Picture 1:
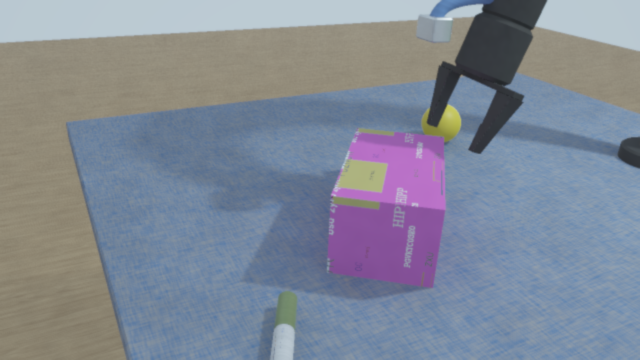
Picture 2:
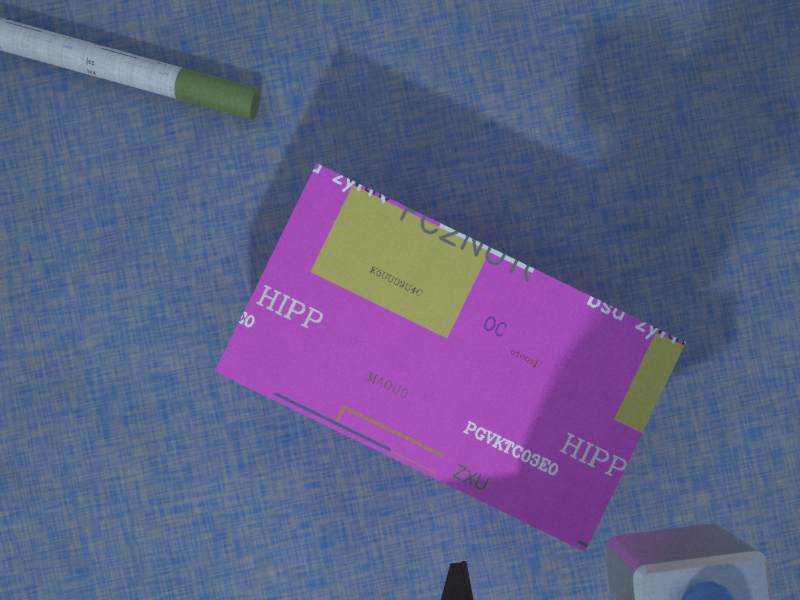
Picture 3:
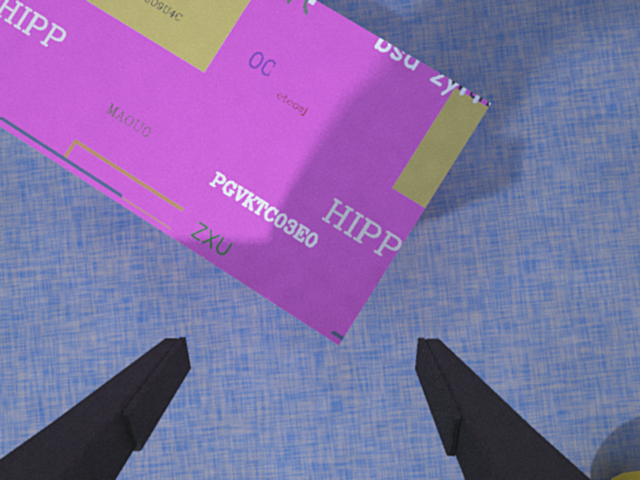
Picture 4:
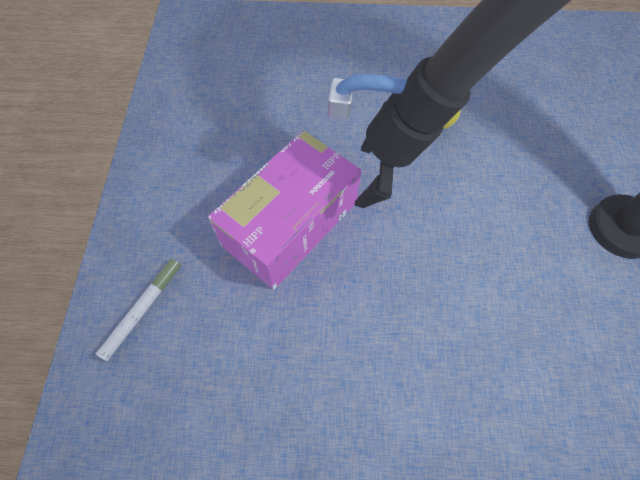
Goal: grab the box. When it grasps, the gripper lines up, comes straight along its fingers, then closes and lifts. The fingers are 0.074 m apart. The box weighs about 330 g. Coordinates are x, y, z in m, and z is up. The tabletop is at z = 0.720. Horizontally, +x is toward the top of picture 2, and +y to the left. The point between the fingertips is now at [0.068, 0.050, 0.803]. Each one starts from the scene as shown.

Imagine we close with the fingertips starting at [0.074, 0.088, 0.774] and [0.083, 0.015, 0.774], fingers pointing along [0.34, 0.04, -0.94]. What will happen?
It slips out as the fingers close.

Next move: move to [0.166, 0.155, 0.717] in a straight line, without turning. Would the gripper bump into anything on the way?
Yes.
